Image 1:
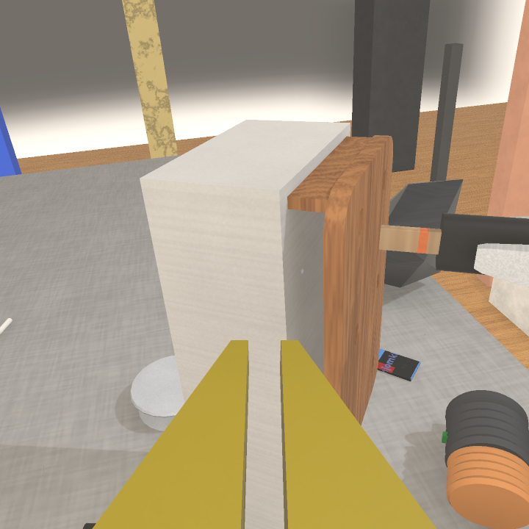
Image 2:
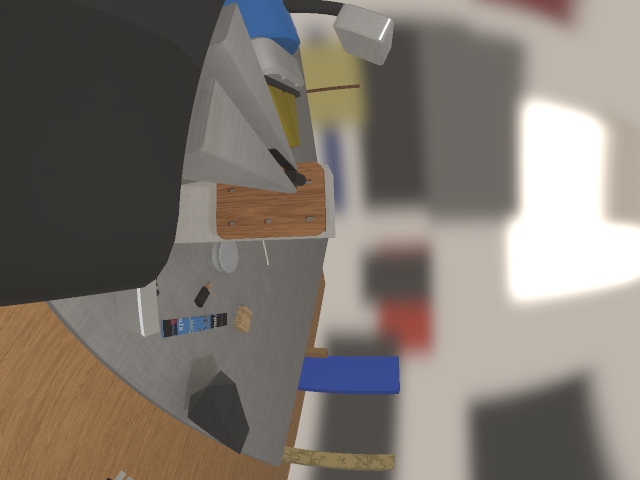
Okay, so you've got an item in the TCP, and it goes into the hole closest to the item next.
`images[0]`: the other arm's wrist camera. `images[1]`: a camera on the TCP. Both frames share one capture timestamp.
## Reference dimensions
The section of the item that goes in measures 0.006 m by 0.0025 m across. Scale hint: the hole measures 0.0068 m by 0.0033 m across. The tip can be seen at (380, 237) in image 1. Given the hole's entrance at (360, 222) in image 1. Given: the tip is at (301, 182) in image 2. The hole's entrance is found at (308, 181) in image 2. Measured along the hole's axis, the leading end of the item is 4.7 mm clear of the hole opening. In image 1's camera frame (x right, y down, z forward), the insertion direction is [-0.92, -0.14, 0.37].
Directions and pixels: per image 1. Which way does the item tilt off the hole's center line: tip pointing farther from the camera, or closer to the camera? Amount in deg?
closer, 8°
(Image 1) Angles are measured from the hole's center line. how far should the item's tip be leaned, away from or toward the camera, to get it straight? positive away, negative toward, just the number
+8°
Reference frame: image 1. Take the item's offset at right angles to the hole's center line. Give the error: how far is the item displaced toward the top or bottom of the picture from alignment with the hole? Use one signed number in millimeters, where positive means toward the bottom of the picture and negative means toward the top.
+3.2 mm
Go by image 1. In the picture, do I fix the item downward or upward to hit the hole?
Fix it upward in the picture.
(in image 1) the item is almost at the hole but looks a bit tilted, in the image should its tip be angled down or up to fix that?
its tip should be angled up.
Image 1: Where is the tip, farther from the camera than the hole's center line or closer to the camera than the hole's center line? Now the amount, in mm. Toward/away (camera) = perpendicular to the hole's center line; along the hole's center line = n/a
farther, 2.8 mm
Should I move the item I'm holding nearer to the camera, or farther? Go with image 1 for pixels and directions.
I should move it nearer.
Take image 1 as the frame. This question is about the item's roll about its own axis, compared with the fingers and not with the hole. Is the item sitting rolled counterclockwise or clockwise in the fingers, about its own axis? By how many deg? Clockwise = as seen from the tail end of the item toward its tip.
0°
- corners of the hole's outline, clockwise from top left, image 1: (362, 206), (361, 231), (358, 237), (359, 211)
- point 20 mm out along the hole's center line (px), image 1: (446, 231)
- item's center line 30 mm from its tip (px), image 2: (289, 177)
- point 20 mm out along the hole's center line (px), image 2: (301, 175)
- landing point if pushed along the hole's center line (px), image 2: (303, 183)
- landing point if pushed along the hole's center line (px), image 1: (361, 235)
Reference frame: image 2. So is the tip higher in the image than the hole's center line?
no
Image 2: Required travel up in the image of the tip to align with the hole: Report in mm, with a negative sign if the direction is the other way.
1.3
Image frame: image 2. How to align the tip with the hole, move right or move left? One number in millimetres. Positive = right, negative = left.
4.1
